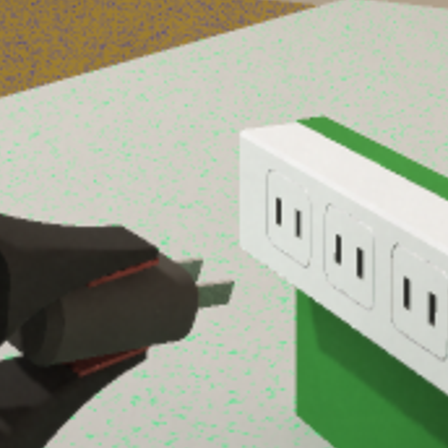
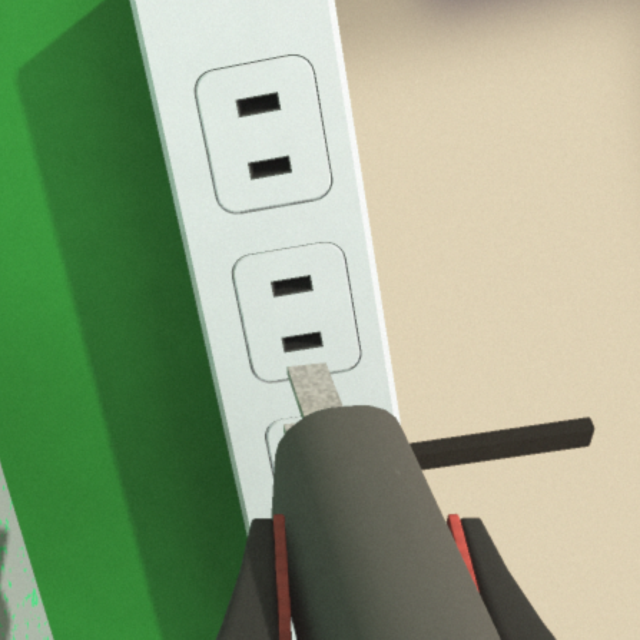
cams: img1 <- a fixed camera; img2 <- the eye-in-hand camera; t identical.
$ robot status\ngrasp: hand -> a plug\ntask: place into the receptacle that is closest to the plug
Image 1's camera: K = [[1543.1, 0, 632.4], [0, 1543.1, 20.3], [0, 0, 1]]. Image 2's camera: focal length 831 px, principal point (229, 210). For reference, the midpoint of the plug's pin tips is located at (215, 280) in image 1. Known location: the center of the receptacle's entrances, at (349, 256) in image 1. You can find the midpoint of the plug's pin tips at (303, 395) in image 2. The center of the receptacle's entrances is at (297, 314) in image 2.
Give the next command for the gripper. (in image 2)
Tilt the plug's back end 10° left and 17° closer to the camera, pivoting on its tip. Turn it 11° counterclockwise, as seen from its back end. Shift the plug 1.3 mm farther from the camera. Then slide it straight in.

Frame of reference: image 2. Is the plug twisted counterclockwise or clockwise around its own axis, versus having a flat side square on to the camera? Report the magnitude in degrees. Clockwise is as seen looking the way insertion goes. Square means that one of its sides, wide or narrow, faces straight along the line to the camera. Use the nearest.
clockwise, 17°
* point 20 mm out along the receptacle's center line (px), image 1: (280, 269)
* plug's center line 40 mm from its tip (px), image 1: (82, 299)
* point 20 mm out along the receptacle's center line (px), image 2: (300, 356)
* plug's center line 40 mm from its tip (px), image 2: (381, 622)
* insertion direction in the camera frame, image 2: [0.04, -0.27, 0.96]
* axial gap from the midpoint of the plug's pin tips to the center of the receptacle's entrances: 37.2 mm
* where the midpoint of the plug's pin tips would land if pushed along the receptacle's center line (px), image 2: (295, 308)
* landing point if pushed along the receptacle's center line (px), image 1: (346, 255)

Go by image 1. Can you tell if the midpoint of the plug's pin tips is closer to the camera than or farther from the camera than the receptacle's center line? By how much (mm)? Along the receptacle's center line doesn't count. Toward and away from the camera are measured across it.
farther, 1.3 mm

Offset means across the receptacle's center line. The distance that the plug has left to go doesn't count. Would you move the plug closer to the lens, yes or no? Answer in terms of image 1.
Yes
